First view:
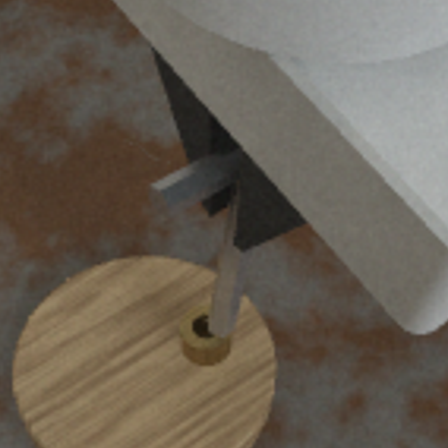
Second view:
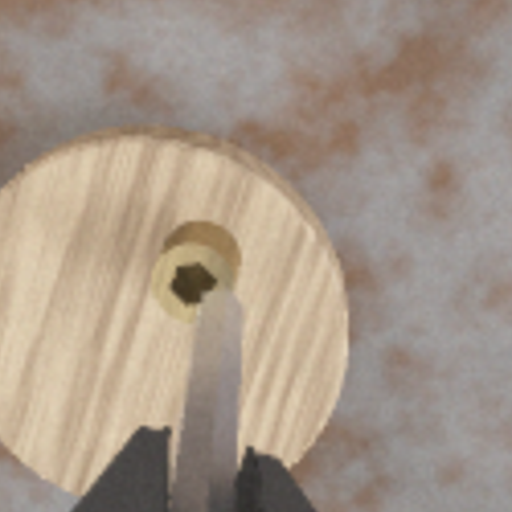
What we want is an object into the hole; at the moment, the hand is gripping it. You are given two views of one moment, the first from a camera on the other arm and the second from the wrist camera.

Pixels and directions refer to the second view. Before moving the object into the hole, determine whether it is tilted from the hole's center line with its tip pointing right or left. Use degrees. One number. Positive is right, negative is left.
-3.0
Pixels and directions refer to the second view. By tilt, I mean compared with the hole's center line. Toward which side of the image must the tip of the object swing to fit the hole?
Right
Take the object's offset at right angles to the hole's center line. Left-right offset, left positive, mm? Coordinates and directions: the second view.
-6.0 mm
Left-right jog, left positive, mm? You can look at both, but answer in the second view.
6.0 mm
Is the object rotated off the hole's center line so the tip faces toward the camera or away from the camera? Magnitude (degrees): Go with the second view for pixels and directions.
Away, 5.8°
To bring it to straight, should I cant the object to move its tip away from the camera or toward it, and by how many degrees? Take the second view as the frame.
Tip toward the camera, 5.8°
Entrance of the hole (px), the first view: [205, 326]
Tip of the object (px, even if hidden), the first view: [220, 326]
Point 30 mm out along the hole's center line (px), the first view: [204, 274]
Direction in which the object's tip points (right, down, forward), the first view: [-0.05, 0.73, 0.68]
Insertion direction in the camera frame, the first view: [0.06, 0.72, 0.69]
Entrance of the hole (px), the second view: [192, 284]
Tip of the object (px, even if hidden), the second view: [220, 309]
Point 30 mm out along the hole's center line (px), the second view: [163, 374]
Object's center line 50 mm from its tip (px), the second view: [201, 478]
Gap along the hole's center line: 7.5 mm
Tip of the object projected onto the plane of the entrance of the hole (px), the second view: [225, 289]
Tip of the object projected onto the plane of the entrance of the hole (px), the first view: [220, 338]
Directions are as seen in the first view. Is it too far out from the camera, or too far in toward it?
Too far in toward the camera, 4.2 mm.
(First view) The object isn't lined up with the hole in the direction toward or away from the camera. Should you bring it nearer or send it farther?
Farther
